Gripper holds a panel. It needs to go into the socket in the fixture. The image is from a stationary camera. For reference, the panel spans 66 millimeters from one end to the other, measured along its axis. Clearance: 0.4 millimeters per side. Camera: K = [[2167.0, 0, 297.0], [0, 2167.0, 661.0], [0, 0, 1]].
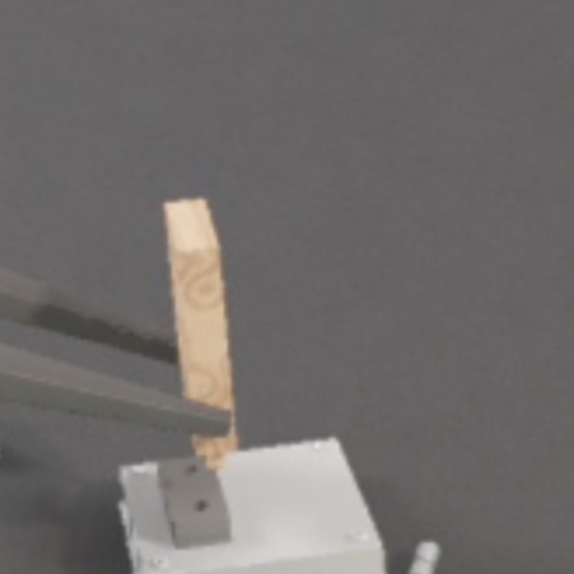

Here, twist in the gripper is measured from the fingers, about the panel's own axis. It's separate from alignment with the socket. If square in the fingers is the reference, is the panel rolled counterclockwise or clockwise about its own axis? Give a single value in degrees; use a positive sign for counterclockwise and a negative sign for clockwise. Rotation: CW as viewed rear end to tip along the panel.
0

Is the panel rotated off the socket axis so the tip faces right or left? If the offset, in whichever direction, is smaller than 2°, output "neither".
neither

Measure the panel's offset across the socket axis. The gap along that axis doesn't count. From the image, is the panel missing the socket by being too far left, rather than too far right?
No

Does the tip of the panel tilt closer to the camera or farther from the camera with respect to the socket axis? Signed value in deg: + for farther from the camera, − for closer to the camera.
0

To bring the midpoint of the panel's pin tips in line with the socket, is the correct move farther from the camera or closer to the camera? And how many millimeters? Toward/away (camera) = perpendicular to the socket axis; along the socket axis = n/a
Can't tell exactly from this view: somewhere between 4.0 mm closer and 6.0 mm farther. A closer look or another angle would help.
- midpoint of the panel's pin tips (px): (212, 447)
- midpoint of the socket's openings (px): (192, 487)
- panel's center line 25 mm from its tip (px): (204, 365)
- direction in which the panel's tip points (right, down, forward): [0.07, 0.86, 0.51]
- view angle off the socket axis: 64°
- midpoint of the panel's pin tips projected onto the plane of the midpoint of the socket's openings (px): (215, 482)
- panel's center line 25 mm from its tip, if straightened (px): (204, 366)
